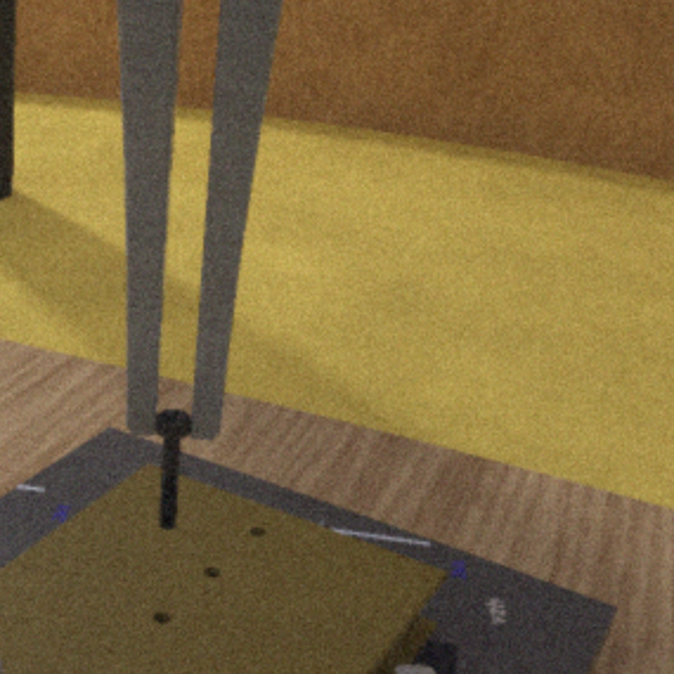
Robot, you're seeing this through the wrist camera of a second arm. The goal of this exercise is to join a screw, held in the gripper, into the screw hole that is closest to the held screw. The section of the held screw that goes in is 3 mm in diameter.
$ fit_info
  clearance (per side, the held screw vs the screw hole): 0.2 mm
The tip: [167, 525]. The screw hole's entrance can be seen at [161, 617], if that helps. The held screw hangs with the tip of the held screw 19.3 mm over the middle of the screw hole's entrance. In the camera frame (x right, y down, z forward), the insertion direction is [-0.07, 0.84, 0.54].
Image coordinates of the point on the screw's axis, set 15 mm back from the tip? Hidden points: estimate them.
[171, 447]

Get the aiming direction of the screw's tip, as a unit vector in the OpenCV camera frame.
[-0.06, 0.84, 0.54]

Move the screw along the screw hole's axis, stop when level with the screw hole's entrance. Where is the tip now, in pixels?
[162, 617]

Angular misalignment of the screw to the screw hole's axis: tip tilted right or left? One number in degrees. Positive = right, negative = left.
0.2

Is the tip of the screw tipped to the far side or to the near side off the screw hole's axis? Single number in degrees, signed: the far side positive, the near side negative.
-0.1

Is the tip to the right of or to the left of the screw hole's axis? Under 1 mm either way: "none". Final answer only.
none

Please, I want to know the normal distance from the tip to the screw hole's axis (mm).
0.0
